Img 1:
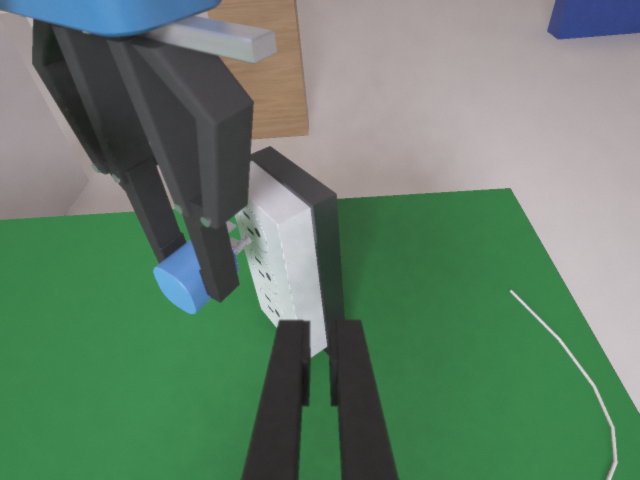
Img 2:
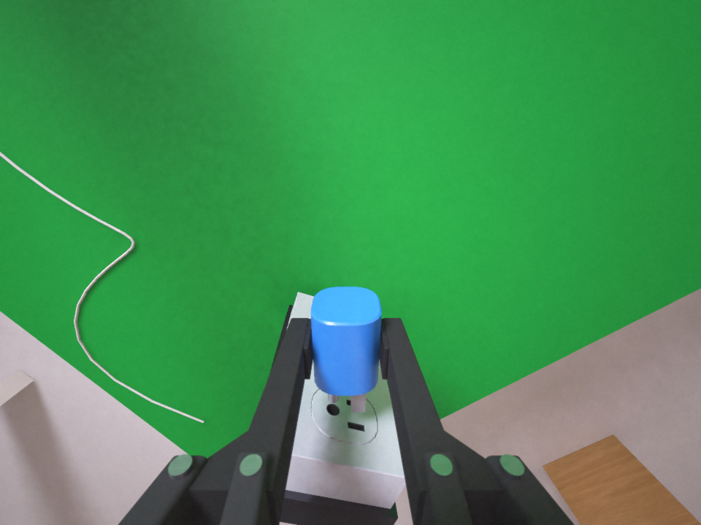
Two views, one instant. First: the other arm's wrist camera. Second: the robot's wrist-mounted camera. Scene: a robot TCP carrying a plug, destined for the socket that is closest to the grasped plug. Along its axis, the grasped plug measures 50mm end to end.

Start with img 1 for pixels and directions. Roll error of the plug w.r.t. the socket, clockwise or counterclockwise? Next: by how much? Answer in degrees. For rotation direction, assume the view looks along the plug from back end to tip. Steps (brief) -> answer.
Across its tip, its midline runs from (230, 229) to (251, 240)
Matched to the socket, that would run from (230, 230) to (251, 239)
So it's rolled about 2° clockwise
=> clockwise, 2°
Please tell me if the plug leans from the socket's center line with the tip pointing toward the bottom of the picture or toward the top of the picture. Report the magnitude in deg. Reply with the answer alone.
up, 12°
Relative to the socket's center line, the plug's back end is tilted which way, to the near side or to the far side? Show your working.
If it were straight, the plug would be seen about 76° from end-on
It's seen about 61° from end-on
Its back end leans 76 - 61 = 15° to the near side, so its tip points to the far side
=> near side
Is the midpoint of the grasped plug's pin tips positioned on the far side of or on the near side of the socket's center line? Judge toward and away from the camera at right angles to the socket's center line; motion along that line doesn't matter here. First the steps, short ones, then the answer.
Img 1: tip at (241, 234), socket at (252, 227)
Img 2: tip at (346, 399), socket at (344, 412)
Let g be the gap along the axis, d the offset away from img 1's camera, and s the offset downward in img 1
s ≈ 0.7 mm
In img 1 it looks 7.8 mm out along the axis: 0.96 g + 0.27 d = 7.8
In img 2 it looks -1.9 mm across the axis (right is positive): 0.45 d - 0.89 s = -1.9
Solving: g = 8.9 mm, d = -2.8 mm
=> near side
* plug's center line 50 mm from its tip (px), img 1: (174, 291)
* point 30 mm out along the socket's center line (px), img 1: (206, 250)
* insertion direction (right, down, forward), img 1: [0.80, -0.45, 0.39]
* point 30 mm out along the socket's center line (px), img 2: (367, 363)
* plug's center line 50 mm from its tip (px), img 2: (346, 303)
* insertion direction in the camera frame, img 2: [-0.33, 0.89, 0.32]
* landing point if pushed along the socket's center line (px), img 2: (339, 413)
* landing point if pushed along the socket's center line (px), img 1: (254, 228)
